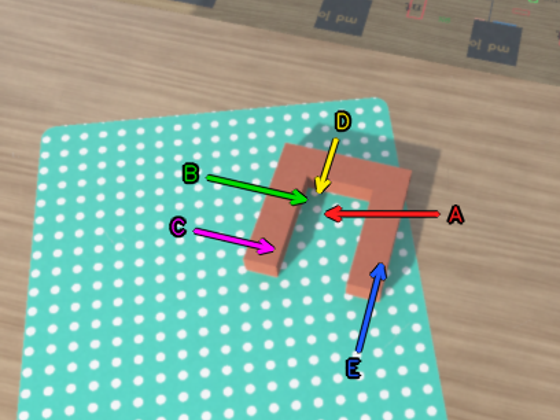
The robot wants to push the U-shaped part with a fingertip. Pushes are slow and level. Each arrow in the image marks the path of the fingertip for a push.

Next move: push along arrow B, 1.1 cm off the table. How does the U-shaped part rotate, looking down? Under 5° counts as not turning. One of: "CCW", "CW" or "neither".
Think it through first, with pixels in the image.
The push goes from [208, 177] to [304, 199].
In the image, it goes mostly right.
The center of mass is at [333, 210].
The push's line passes through the center of mass.
Pushing right, through the center of mass, slides it with almost no turn.
Answer: neither
